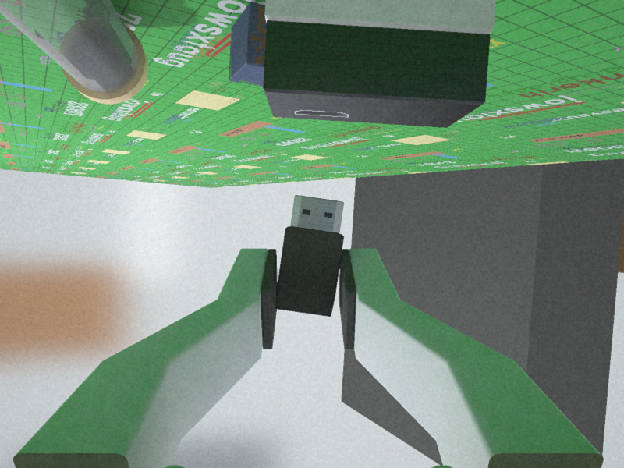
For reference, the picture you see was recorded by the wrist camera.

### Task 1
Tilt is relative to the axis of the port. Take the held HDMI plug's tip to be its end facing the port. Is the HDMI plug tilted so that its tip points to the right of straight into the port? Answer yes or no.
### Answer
yes

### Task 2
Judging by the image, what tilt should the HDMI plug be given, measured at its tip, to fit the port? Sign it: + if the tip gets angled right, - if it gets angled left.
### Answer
-5°

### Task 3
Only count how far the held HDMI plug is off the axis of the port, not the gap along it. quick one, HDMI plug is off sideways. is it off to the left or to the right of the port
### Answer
to the right

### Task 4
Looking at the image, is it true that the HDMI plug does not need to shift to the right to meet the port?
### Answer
Yes

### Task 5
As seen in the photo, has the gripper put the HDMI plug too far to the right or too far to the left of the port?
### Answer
It has put it too far to the right.
